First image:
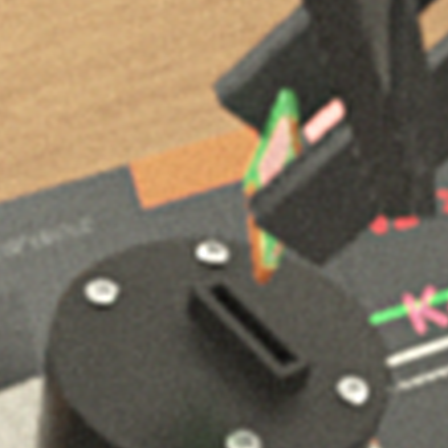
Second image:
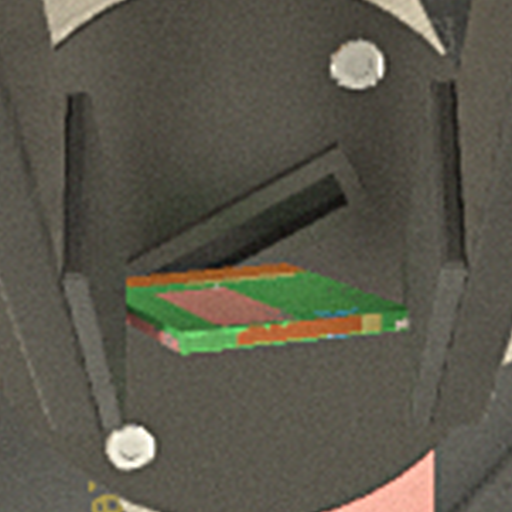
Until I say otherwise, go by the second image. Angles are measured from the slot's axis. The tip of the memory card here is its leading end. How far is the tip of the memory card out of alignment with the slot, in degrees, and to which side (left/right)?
22 degrees, left
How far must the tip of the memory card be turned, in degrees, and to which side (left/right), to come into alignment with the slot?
22 degrees, right
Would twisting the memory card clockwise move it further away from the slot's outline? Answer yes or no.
Yes
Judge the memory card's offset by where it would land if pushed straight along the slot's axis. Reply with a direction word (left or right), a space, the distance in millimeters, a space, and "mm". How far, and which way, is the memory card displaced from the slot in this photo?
left 6.6 mm
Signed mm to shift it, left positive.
-6.6 mm
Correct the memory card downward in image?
No
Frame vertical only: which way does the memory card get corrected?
Toward the top
